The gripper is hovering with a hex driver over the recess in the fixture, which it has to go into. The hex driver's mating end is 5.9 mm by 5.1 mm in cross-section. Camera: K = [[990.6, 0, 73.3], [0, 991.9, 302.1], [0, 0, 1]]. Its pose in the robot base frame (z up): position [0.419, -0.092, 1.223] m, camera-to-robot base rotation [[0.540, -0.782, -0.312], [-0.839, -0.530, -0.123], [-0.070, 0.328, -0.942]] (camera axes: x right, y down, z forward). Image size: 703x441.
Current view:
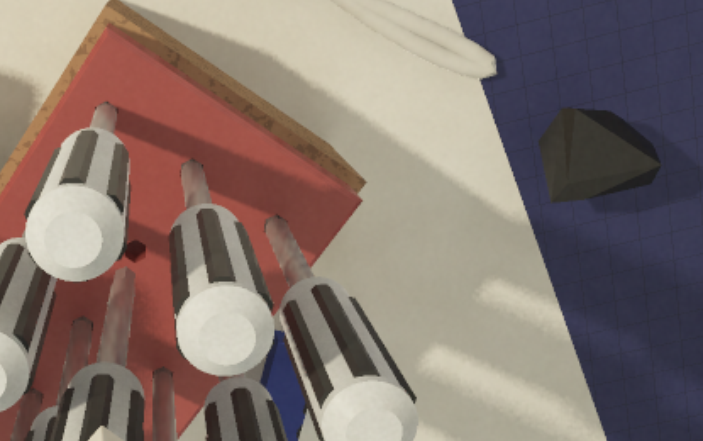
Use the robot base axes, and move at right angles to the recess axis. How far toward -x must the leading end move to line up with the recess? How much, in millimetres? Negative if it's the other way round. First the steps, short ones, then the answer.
Move to the right ≈ 2.4 mm, along [0.51, -0.86, 0.00]
Move away from the viewer ≈ -1.8 mm, along [-0.86, -0.51, 0.00]
x: 2.4 × 0.51 + -1.8 × -0.86 = 2.8 mm
=> -2.8

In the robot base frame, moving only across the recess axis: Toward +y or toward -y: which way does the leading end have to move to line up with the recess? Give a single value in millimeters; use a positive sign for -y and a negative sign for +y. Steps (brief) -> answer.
Move to the right ≈ 2.4 mm, along [0.51, -0.86, 0.00]
Move away from the viewer ≈ -1.8 mm, along [-0.86, -0.51, 0.00]
y: 2.4 × -0.86 + -1.8 × -0.51 = -1.1 mm
=> 1.1

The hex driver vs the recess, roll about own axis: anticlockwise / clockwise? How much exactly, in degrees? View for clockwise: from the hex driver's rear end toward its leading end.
5 degrees clockwise

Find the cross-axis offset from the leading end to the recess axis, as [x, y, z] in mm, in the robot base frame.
[2.8, -1.1, 0.0]

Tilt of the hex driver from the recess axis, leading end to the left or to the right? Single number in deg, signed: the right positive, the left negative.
2

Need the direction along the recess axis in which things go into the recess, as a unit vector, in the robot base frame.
[0.00, 0.00, -1.00]

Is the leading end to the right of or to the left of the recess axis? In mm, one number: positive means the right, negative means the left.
-2.4

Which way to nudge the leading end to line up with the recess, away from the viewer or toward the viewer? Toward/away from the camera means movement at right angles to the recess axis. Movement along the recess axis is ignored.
toward

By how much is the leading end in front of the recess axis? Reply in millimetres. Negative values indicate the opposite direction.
-1.8
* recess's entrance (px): (135, 251)
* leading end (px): (124, 277)
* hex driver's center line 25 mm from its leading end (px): (119, 310)
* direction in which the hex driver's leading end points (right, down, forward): [0.10, -0.33, 0.94]
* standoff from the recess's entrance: 17.4 mm
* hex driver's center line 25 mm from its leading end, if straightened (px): (122, 310)
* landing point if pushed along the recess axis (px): (126, 257)
